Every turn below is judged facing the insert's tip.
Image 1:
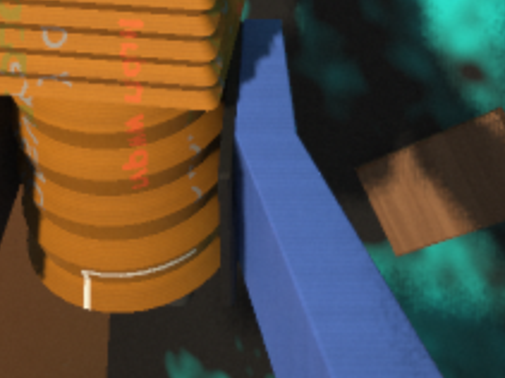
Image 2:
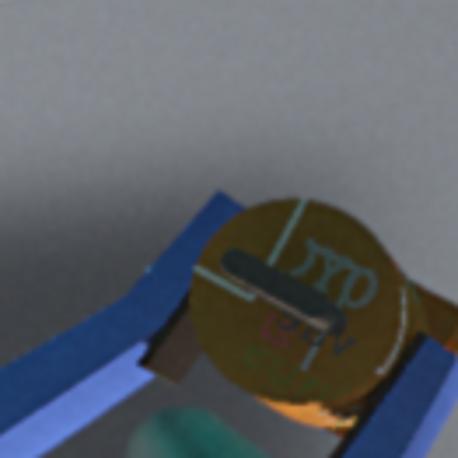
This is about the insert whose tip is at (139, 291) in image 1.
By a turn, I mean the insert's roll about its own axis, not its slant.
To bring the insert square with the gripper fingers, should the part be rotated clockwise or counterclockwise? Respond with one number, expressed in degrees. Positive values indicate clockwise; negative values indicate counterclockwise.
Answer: 7
